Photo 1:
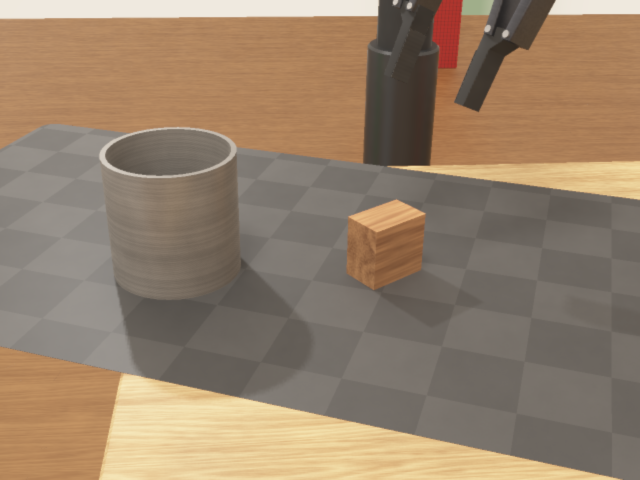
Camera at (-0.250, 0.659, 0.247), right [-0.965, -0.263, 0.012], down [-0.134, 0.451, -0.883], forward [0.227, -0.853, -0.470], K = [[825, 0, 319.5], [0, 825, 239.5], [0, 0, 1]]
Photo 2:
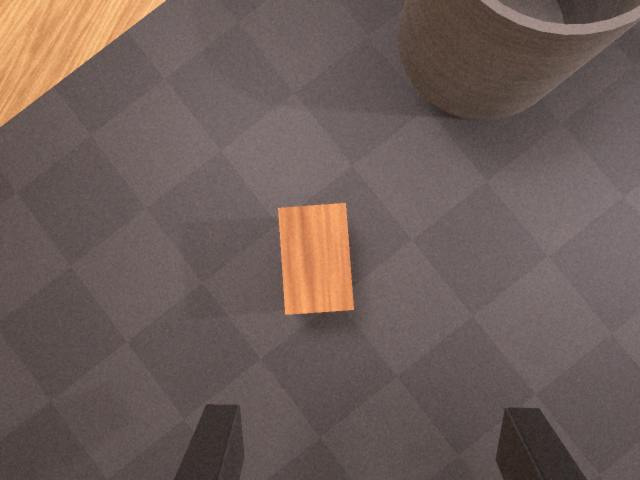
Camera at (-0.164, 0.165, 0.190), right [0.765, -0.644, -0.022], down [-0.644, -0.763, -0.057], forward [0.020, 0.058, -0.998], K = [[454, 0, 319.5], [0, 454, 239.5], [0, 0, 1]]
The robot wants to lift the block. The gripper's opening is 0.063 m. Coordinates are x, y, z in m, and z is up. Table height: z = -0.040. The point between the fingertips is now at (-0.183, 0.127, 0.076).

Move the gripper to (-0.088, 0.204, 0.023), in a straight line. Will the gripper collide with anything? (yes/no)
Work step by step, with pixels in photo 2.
Path of the gripper's tip: (370, 432) to (416, 54)
Height above the table: 0.116 m to 0.063 m
After 0.122 m, a finger hits the mug at (526, 50).
Answer: yes
